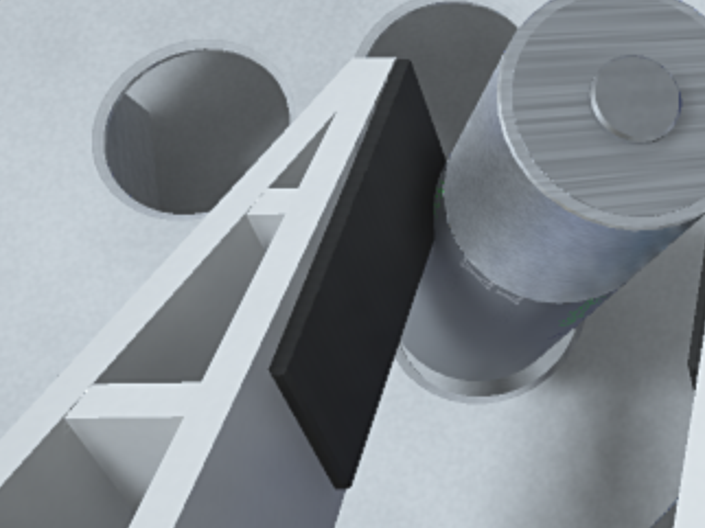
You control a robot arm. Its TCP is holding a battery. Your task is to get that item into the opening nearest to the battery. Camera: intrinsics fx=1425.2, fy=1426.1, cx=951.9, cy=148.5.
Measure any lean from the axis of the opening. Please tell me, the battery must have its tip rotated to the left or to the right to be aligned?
To the right.
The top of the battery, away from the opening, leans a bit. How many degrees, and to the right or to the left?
22° to the right
